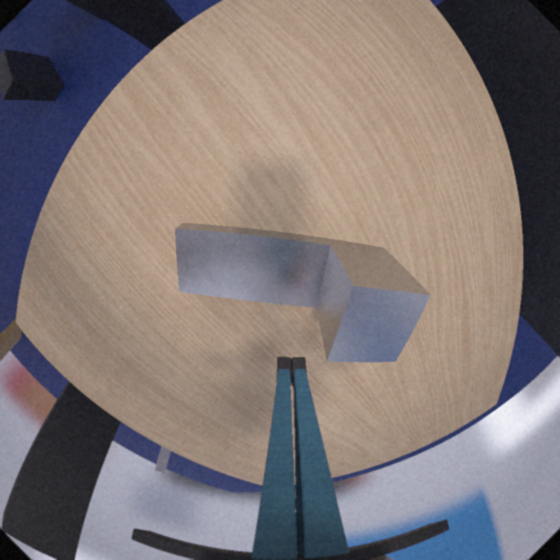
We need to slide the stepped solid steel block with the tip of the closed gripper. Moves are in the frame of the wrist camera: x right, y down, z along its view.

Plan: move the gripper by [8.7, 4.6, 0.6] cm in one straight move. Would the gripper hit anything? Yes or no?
No

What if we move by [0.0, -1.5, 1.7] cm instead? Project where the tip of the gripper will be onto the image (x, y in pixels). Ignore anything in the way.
[289, 333]

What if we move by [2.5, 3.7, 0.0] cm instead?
[327, 409]
